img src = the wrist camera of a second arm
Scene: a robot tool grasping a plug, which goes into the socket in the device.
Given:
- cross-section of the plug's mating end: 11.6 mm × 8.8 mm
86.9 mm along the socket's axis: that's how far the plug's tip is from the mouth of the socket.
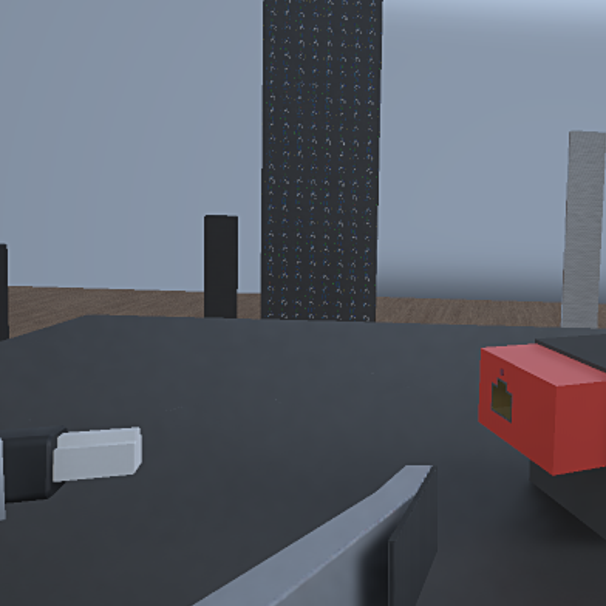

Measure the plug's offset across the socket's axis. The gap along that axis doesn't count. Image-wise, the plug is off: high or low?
Low

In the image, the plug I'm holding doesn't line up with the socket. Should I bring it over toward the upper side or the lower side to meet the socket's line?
upper

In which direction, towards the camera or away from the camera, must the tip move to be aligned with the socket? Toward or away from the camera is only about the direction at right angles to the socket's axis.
Towards

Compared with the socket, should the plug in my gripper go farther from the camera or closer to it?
It should go closer to the camera.

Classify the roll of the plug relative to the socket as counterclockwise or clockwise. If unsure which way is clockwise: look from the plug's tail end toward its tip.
Counterclockwise
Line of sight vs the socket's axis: 65°
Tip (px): [138, 453]

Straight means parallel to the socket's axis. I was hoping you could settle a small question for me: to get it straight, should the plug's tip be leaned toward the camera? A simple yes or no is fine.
No

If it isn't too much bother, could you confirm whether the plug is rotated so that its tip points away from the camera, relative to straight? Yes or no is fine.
No
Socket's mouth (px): [501, 402]
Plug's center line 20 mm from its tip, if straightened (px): [29, 466]
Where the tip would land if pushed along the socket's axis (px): [491, 411]
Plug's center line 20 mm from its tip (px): [31, 462]

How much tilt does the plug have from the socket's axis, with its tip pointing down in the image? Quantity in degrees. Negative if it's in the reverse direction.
+2
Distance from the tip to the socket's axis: 7.8 mm
